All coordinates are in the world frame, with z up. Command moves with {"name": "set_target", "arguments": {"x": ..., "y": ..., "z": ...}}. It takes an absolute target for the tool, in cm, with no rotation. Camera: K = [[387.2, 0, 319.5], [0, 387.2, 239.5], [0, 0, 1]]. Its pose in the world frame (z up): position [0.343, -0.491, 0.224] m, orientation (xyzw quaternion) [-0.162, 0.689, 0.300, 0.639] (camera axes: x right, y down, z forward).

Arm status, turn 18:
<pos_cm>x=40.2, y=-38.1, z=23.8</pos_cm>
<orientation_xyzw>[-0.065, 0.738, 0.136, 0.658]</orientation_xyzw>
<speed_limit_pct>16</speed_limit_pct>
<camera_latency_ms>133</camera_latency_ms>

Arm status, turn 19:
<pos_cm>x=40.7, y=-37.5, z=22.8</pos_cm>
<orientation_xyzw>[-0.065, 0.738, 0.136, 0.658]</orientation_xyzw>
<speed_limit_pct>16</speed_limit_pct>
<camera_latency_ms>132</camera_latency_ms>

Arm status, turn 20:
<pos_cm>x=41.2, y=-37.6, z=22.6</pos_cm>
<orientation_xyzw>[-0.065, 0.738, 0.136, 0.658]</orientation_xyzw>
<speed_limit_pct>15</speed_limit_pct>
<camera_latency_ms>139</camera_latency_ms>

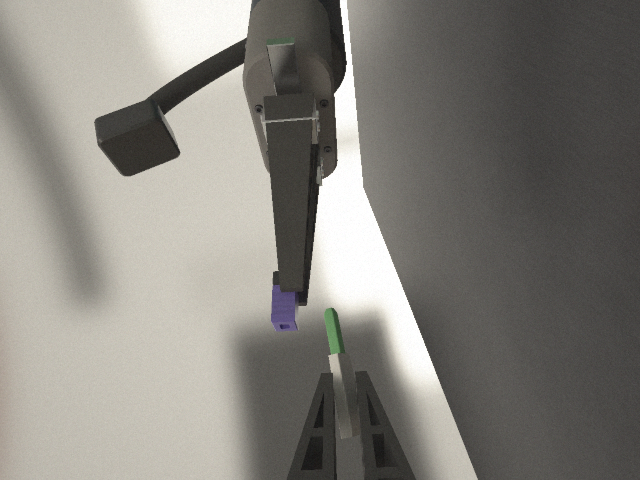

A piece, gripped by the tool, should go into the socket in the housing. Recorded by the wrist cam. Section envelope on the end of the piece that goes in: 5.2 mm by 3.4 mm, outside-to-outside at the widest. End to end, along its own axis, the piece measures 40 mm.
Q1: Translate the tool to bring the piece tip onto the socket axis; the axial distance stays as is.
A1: {"name": "set_target", "arguments": {"x": 42.4, "y": -35.1, "z": 24.7}}
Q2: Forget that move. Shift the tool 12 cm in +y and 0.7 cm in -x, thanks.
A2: {"name": "set_target", "arguments": {"x": 40.5, "y": -25.6, "z": 22.6}}
